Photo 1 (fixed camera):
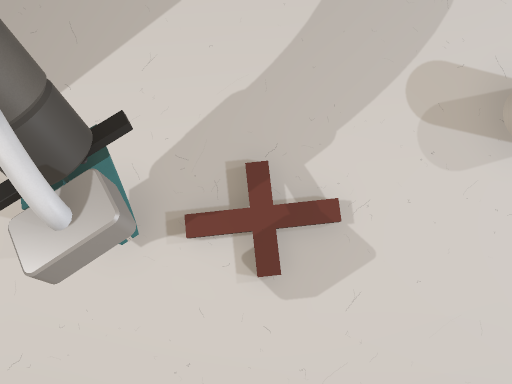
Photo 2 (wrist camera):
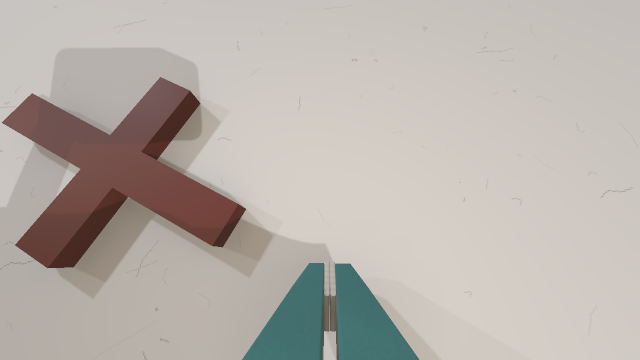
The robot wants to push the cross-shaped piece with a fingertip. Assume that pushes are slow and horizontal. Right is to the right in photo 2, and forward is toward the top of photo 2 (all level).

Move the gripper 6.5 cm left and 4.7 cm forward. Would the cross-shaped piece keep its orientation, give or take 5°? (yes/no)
no
